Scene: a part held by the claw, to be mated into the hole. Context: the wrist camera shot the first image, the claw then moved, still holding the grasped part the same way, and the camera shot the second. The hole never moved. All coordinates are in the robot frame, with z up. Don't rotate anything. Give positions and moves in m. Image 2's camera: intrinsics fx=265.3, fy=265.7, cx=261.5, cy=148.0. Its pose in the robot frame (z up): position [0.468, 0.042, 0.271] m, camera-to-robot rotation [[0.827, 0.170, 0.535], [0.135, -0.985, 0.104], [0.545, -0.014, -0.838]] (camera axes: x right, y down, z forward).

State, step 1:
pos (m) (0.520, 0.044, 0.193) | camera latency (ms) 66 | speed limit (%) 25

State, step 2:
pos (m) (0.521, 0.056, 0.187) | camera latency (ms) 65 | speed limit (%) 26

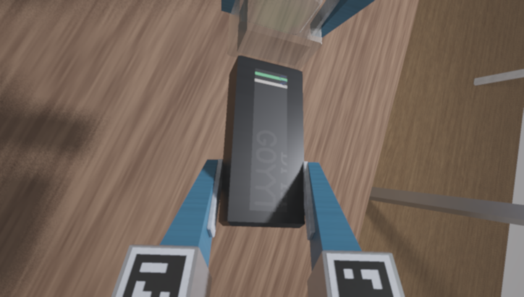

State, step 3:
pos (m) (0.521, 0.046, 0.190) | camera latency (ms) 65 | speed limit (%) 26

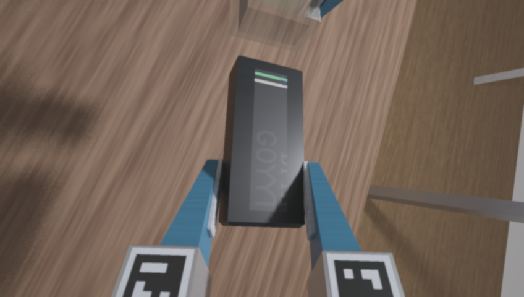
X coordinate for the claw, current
0.521
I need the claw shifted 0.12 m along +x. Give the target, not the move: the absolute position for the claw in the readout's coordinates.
(0.641, 0.046, 0.190)
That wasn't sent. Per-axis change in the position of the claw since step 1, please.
(0.001, 0.002, -0.003)
